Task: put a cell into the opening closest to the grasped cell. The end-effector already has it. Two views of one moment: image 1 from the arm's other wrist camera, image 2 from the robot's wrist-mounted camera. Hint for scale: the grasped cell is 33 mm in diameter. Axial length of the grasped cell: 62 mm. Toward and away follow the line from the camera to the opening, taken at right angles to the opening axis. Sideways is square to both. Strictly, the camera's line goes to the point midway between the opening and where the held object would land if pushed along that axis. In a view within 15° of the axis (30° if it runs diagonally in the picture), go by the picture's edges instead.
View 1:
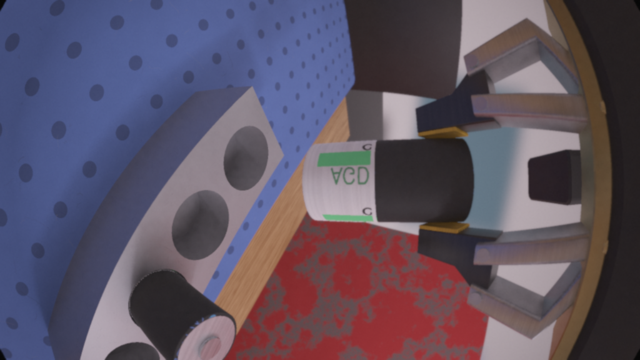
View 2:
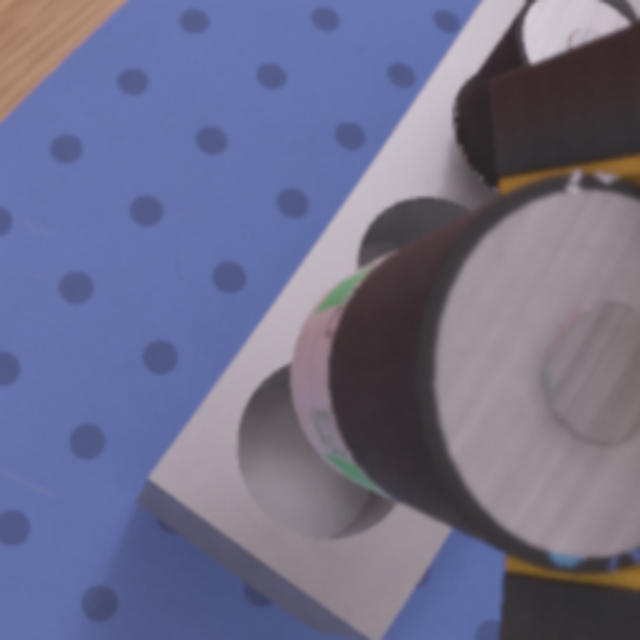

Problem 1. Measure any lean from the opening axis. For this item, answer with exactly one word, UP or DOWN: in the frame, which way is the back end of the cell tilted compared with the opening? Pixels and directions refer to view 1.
UP
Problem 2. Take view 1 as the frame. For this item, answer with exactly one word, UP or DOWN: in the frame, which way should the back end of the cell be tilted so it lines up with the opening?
DOWN
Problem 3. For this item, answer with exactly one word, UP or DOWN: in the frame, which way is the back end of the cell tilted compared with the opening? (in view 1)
UP
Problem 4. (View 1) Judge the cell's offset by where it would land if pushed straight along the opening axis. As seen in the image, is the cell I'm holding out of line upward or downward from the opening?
downward
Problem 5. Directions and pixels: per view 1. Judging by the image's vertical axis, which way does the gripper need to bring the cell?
Up
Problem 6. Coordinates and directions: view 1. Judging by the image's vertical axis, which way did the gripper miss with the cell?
Down
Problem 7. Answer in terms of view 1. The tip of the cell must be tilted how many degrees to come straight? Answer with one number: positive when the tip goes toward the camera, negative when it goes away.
-2.4°
